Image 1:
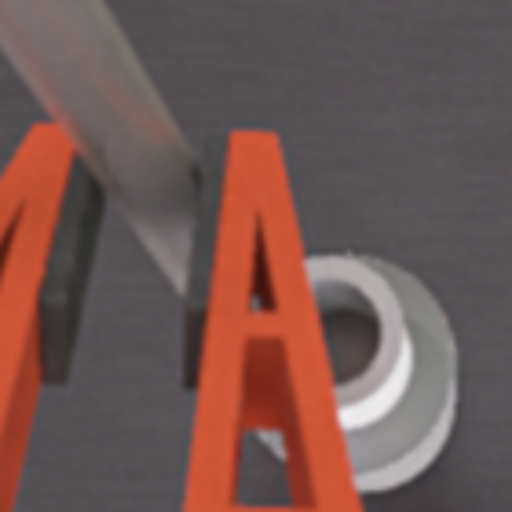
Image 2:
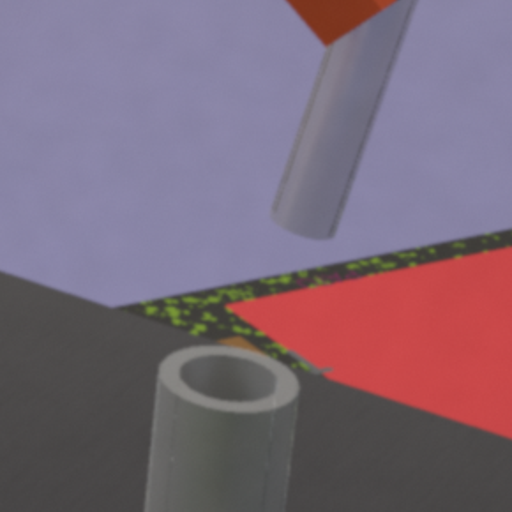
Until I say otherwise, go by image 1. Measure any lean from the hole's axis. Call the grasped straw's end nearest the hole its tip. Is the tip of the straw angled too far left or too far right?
Too far right
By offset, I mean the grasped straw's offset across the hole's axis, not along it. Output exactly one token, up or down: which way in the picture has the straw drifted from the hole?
up
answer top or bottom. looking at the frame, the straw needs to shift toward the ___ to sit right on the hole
bottom
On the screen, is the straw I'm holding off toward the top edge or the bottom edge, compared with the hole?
top
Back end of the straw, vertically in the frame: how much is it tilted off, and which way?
10°, up
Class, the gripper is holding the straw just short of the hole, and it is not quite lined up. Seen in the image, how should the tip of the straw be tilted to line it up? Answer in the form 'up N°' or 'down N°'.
up 10°
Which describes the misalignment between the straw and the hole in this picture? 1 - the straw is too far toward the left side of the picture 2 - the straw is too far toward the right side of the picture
1
